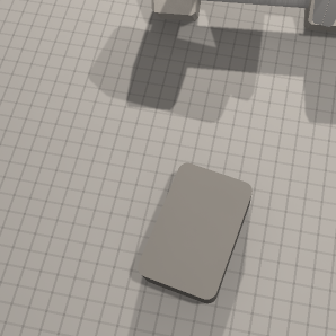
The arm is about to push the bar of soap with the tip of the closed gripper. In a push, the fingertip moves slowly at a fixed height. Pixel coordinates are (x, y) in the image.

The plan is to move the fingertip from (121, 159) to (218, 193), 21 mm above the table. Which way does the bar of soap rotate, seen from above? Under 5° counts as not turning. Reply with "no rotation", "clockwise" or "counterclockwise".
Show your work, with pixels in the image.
In the image, it goes mostly right.
The center of mass is at (197, 232).
The push's line passes above the center of mass.
Pushing right, above the center of mass, turns it clockwise.
Answer: clockwise
